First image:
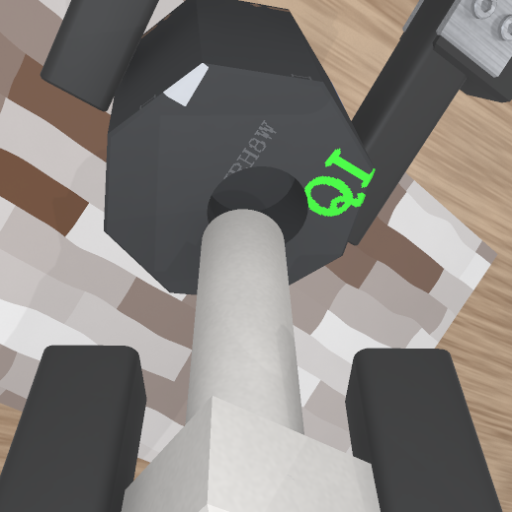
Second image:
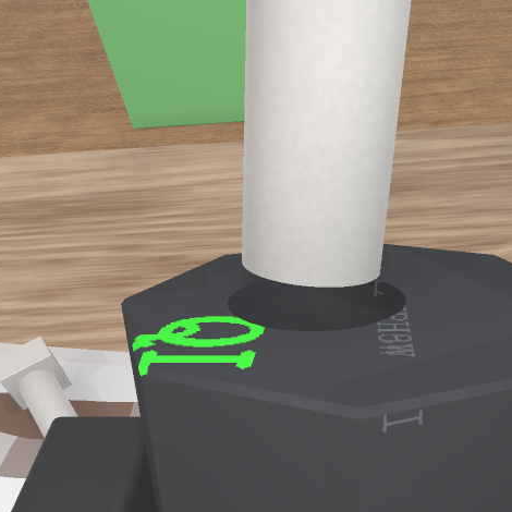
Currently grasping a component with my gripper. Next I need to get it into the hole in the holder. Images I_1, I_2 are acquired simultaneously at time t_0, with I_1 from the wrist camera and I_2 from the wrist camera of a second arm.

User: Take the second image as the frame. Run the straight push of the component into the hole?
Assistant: No. Swing the component's rear end 6° to the left, pivoting on its leading end. Move the component 6.7 mm nearer to the camera. Then slide it straight in.
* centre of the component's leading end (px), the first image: [242, 245]
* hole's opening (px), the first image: [257, 212]
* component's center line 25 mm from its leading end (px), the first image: [243, 334]
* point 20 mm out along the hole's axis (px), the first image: [271, 281]
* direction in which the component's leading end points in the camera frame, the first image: [0.00, -0.64, 0.76]
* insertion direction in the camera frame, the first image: [-0.08, -0.68, 0.73]
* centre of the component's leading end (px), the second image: [311, 265]
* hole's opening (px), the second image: [317, 298]
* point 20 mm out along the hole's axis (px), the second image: [311, 88]
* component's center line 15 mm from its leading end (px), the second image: [321, 122]
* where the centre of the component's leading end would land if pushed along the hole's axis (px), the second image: [312, 279]
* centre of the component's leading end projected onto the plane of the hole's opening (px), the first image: [242, 240]

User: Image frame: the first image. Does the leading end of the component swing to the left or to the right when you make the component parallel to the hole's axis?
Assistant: left

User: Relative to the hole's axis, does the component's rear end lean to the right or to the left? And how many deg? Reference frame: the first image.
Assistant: left, 4°
